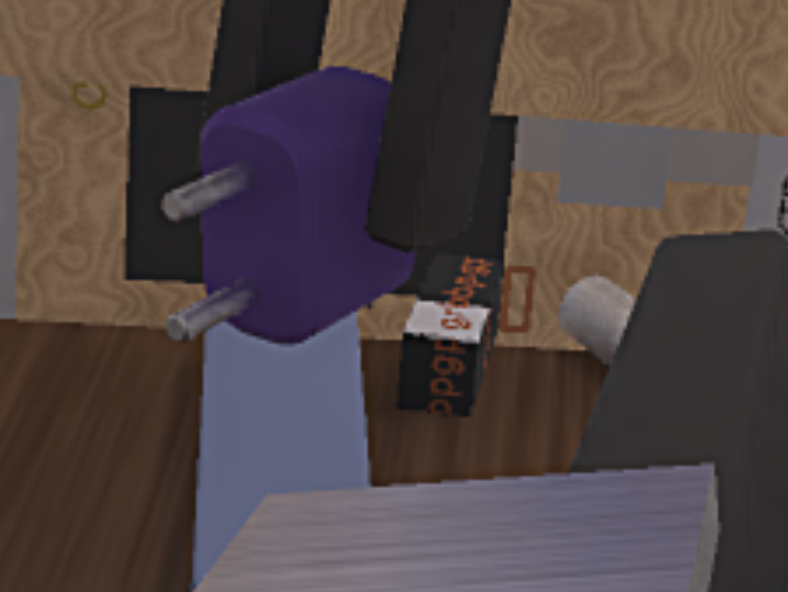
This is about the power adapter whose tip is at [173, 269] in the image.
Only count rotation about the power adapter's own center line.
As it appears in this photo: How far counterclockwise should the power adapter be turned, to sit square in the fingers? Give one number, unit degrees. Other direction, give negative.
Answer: -5
